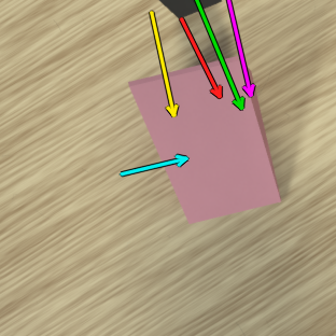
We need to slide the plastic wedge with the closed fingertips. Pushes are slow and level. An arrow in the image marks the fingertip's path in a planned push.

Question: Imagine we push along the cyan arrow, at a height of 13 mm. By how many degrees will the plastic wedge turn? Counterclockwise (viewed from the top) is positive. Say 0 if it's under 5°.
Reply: 13
